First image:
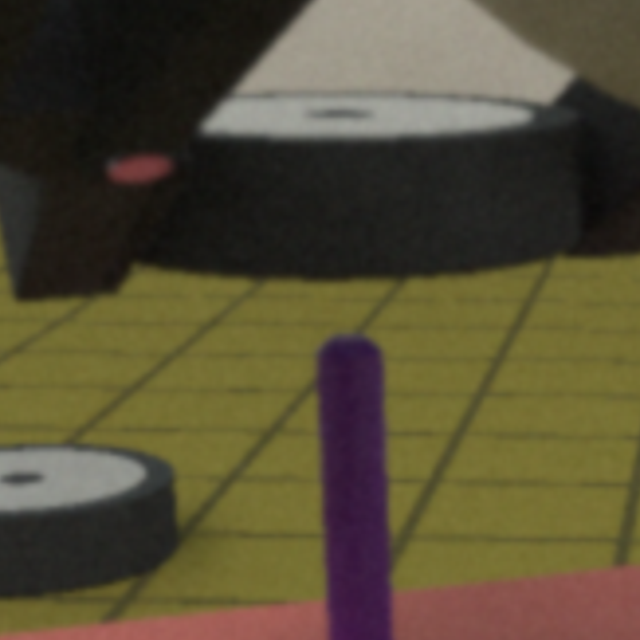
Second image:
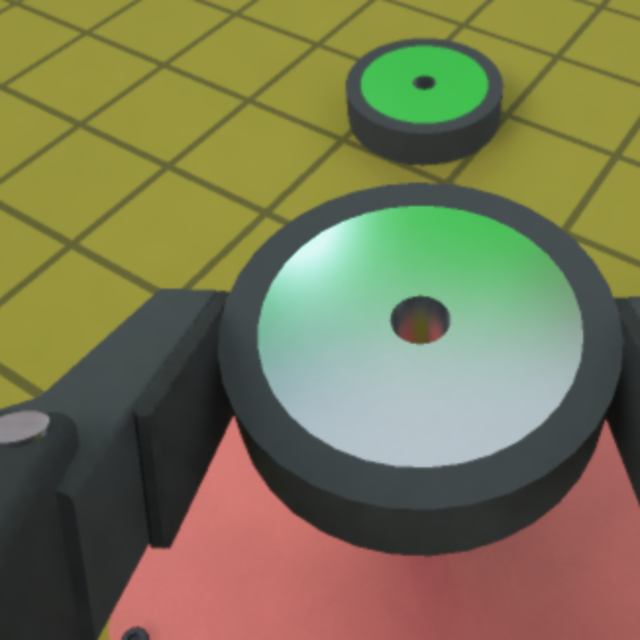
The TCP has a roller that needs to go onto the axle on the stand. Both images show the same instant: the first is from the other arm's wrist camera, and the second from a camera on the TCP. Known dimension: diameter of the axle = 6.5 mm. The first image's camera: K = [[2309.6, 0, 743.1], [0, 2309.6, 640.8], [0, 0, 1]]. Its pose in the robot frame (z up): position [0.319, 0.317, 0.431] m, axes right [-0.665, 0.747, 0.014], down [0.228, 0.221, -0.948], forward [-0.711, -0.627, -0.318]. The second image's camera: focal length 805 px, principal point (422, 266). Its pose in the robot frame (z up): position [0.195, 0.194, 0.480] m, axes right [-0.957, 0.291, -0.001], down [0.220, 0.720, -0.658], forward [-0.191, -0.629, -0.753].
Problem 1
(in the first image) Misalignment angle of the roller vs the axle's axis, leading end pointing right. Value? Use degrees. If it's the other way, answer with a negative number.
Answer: 0
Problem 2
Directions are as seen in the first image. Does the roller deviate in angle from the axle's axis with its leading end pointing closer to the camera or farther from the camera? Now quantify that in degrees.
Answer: 0°
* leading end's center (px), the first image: (344, 243)
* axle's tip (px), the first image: (348, 337)
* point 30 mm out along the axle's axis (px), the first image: (335, 16)
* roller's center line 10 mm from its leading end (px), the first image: (340, 136)
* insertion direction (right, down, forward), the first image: [-0.01, 0.95, 0.32]
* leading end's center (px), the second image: (420, 379)
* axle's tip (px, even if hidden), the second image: (420, 417)
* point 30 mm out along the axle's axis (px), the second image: (420, 267)
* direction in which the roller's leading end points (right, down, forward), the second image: [0.00, 0.66, 0.75]
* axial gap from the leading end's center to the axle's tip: 9.1 mm
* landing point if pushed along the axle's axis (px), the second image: (420, 417)
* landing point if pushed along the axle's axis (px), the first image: (348, 337)
